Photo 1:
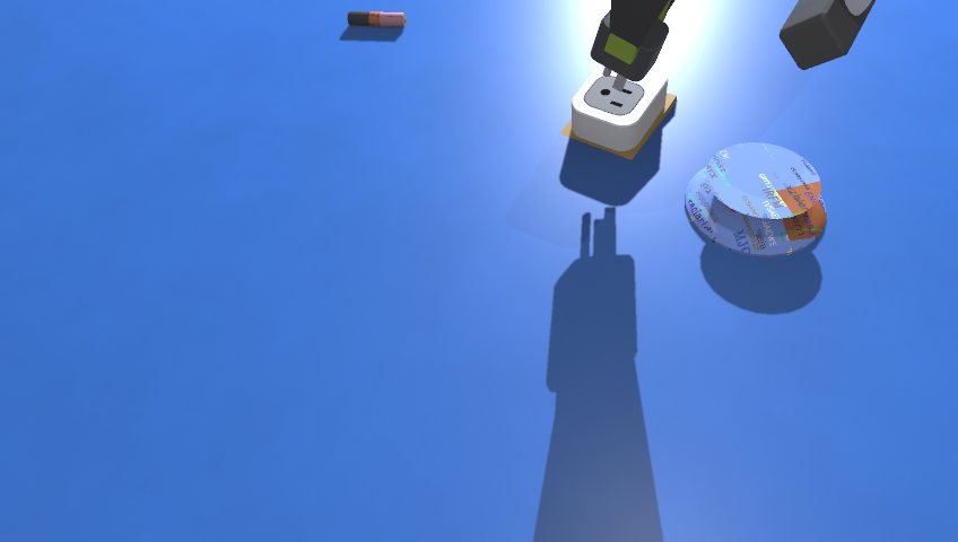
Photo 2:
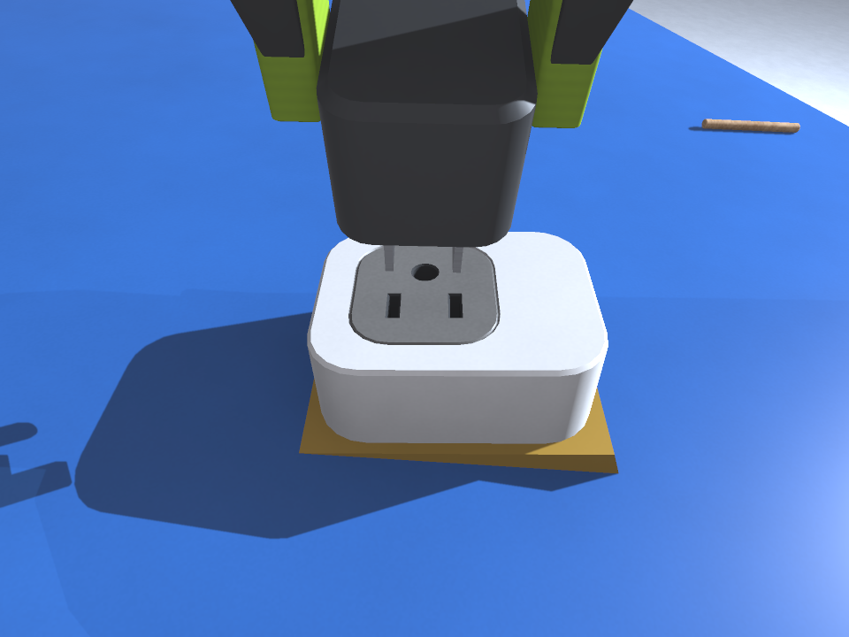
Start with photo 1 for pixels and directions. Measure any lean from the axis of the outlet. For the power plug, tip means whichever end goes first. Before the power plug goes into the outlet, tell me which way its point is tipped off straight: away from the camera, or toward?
Away

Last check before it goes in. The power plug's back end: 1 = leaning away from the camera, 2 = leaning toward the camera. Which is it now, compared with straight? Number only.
2

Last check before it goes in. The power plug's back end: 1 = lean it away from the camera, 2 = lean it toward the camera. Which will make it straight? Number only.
1

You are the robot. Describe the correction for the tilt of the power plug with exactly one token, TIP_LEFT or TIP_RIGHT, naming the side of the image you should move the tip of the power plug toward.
TIP_RIGHT

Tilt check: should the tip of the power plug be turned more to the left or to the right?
right

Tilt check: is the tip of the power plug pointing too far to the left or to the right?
left
